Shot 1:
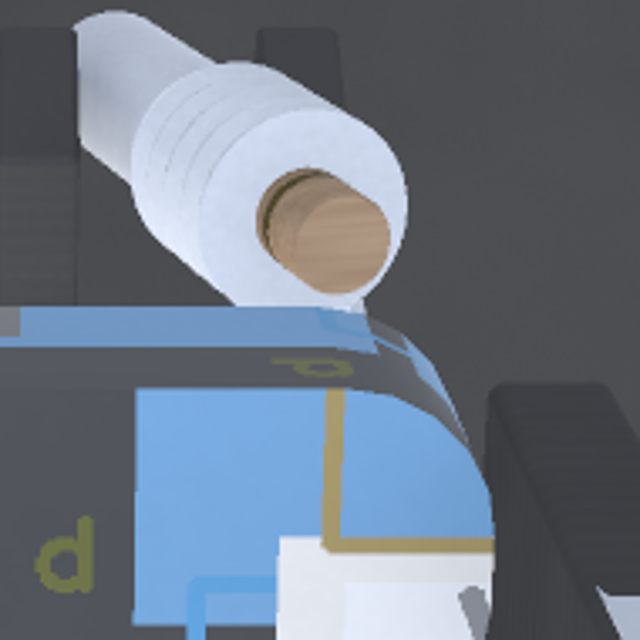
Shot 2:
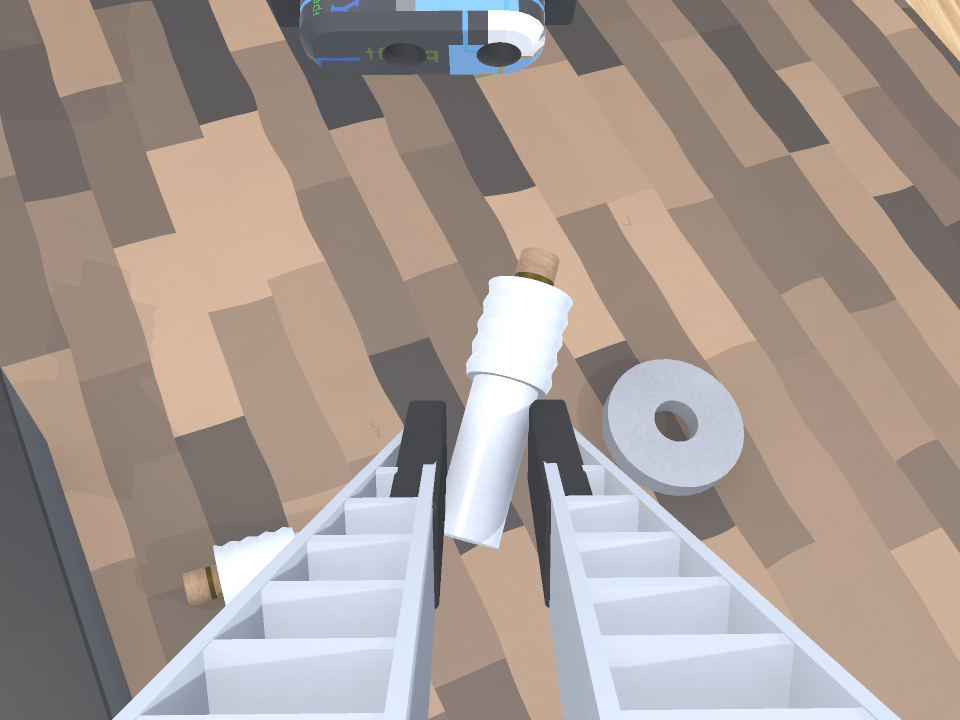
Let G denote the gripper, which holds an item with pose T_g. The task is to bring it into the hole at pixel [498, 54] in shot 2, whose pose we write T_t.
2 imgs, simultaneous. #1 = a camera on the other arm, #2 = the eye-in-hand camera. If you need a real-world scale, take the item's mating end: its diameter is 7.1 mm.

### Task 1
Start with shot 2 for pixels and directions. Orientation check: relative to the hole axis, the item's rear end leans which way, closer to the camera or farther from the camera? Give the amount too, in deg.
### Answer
Closer, 1°
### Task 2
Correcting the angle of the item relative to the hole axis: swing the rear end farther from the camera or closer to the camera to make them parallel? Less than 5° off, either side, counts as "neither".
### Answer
neither
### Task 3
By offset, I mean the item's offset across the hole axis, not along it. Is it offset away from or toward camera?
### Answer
Away
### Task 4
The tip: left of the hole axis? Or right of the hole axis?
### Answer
Right
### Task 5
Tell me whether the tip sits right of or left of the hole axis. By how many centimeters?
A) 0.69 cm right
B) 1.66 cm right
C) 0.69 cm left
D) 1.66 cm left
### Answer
A
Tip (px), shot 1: (343, 245)
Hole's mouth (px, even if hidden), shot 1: (292, 453)
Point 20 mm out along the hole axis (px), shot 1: (263, 341)
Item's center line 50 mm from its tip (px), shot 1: (117, 84)
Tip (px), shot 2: (540, 255)
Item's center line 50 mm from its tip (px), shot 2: (467, 530)
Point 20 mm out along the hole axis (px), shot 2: (500, 153)
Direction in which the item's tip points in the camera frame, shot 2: [0.26, -0.94, 0.23]
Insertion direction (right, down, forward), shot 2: [-0.01, -0.97, 0.23]
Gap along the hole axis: 3.97 cm
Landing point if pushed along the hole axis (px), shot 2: (535, 55)
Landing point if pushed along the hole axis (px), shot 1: (418, 446)
